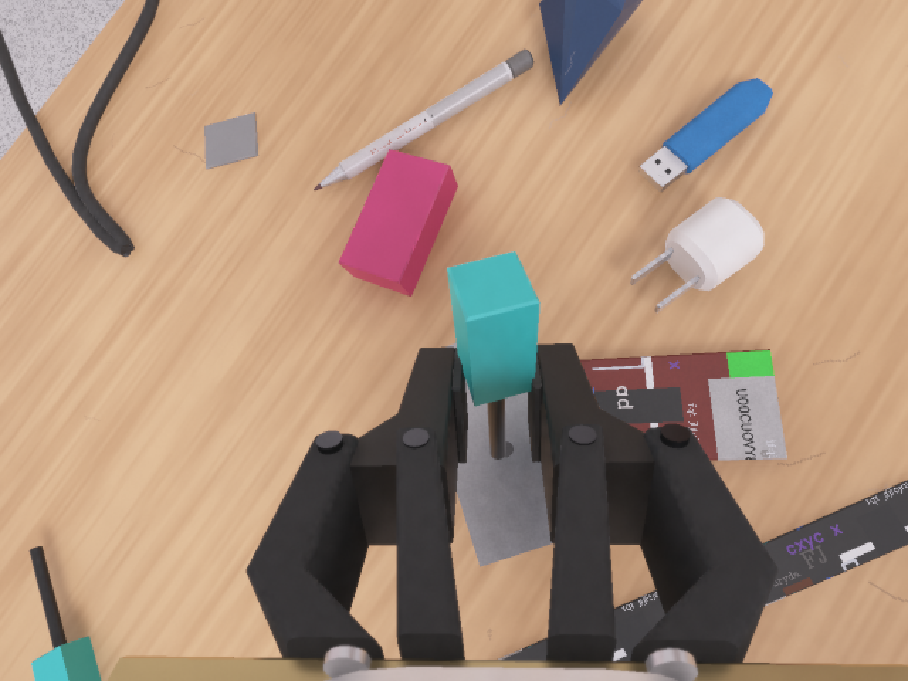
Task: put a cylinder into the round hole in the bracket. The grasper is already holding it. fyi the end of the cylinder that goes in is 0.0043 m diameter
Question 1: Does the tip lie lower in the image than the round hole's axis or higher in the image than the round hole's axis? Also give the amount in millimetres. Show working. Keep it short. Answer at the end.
Tip at (497, 452), round hole at (505, 449)
Gap along the axis ≈ 18.6 mm
Pushed straight in, it lands at (505, 454)
Its miss has a component of 5.5 px down in the image
Scale that way ≈ 3.35 px/mm
Offset = 5.5 / 3.35 = 1.6 mm
So: 1.6 mm lower
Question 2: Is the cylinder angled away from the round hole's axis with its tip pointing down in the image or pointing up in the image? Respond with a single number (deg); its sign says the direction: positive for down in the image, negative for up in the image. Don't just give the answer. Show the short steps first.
Tip at (497, 452)
50 mm back along its center line: (494, 345)
If it were straight, that would be at (463, 442)
The difference has a component of 98.5 px up in the image
At about 5.15 px/mm, that's 98.5 / 5.15 = 19.1 mm
Its rear end leans asin(19.1 / 50) = 22° that way, so its tip points down in the image
So: +22
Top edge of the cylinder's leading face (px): (497, 445)
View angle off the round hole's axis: 7°
